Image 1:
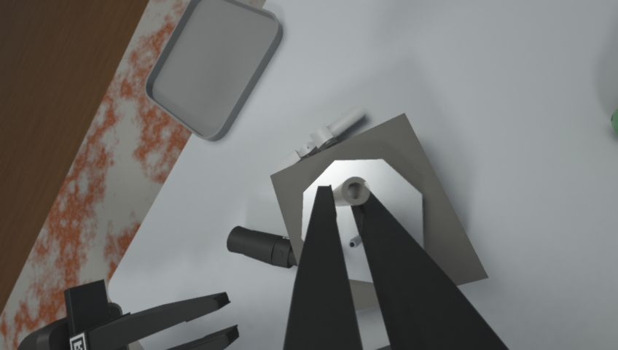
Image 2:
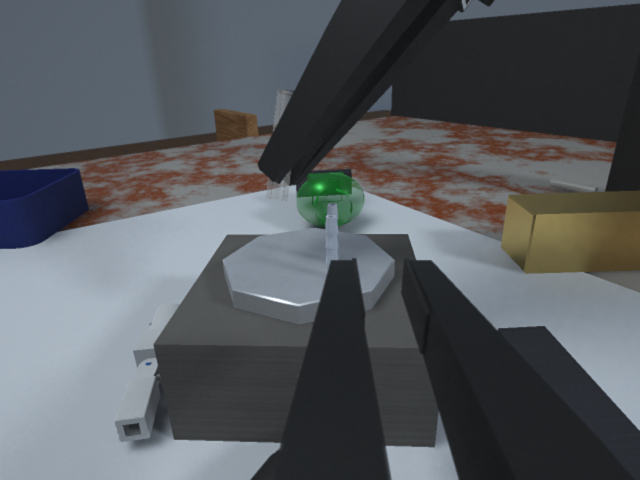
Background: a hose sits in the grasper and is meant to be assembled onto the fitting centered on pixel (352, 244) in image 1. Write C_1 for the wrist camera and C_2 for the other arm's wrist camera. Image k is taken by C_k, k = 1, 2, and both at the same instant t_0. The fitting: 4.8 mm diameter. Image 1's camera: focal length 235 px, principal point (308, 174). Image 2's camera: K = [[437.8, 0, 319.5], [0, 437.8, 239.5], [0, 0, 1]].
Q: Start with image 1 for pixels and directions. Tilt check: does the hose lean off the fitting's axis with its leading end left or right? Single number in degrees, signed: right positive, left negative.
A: -20
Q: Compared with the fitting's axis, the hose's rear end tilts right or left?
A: Right
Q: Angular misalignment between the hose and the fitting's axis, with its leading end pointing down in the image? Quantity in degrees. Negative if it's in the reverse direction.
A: 0
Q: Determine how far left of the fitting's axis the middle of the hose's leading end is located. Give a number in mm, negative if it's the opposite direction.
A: +5.9
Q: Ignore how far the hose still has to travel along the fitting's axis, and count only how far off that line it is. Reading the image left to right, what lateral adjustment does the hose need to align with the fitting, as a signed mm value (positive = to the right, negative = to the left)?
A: +5.9 mm
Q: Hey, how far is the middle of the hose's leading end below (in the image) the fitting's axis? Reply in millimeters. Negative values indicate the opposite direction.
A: -22.5
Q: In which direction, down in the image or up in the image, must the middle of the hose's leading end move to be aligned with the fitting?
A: Down
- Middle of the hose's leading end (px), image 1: (338, 197)
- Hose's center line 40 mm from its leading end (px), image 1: (353, 191)
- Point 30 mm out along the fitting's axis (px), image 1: (337, 256)
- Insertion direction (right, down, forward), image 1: [0.35, 0.14, 0.93]
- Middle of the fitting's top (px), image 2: (332, 204)
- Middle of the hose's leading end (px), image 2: (276, 199)
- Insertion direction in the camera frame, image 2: [0.03, 0.92, 0.39]
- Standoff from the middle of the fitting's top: 1.6 mm
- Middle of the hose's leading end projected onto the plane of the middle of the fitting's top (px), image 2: (276, 203)
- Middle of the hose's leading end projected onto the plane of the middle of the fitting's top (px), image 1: (339, 197)
